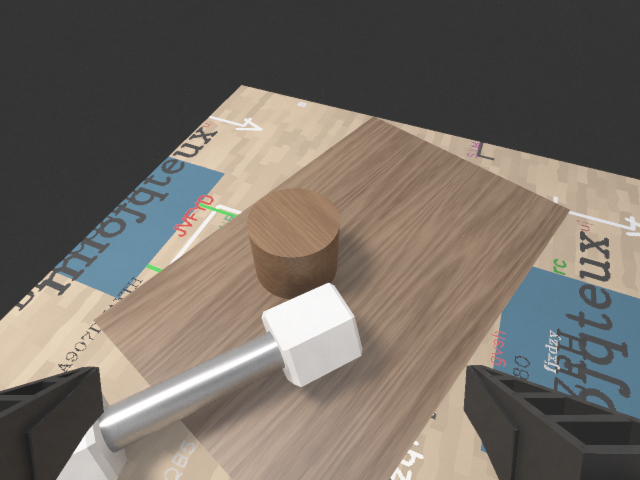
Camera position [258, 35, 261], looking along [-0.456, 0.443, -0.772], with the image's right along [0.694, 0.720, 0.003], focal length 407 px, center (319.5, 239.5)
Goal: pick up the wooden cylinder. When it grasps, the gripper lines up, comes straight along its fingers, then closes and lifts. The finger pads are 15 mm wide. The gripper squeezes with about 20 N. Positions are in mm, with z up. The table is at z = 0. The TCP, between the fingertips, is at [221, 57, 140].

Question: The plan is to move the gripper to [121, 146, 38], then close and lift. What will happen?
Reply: It's held firmly, and lifts cleanly.
